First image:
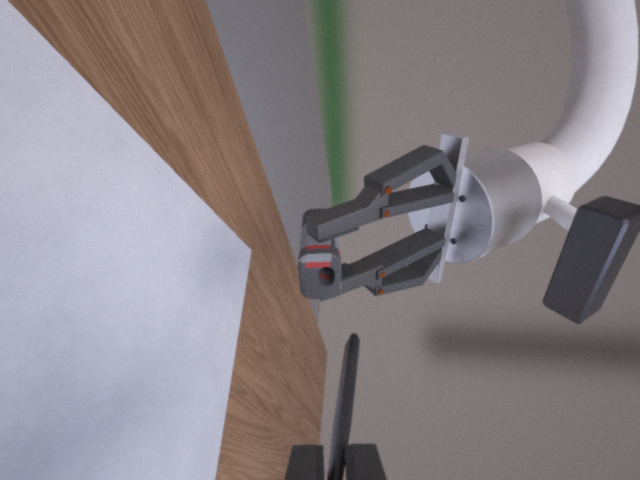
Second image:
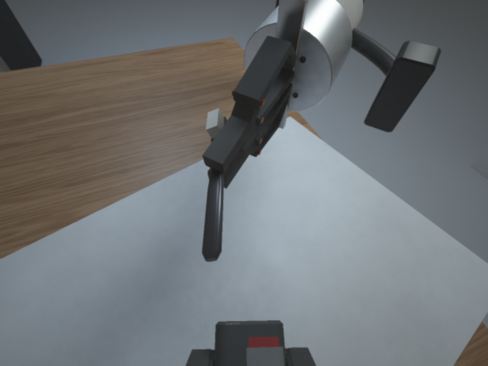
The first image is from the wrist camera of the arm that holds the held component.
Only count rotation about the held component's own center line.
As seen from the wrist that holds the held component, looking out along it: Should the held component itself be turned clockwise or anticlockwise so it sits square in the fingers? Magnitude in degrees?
anticlockwise, 22 deg

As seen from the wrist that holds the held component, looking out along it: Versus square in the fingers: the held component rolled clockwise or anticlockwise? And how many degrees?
clockwise, 22 deg
